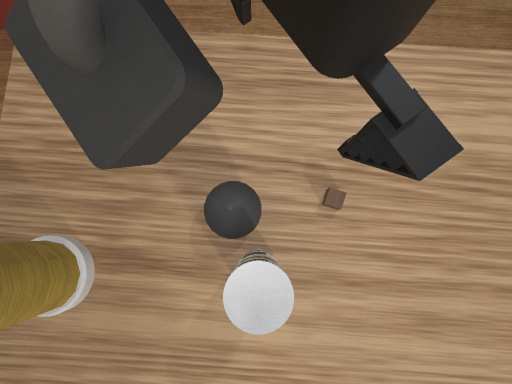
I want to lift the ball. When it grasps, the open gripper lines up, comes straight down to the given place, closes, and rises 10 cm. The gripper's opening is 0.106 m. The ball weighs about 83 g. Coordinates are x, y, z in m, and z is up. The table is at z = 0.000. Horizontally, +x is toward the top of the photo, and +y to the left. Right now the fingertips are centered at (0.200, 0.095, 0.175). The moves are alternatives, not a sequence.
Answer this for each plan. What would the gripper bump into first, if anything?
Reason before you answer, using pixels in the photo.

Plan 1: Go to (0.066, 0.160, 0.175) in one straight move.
Path of the gripper's tip: (292, 83) to (189, 291)
Height above the table: 0.175 m to 0.175 m
Nothing is in the way.
Answer: Nothing

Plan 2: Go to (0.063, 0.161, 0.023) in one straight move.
Path of the gripper's tip: (292, 83) to (219, 266)
Height above the table: 0.175 m to 0.023 m
After 0.112 m, a finger hits the can at (286, 275).
Answer: The can

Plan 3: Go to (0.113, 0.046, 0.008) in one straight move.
Path of the gripper's tip: (292, 83) to (319, 221)
Height above the table: 0.175 m to 0.008 m
After 0.151 m, the body of the gripper hits the can at (255, 285).
Answer: The can
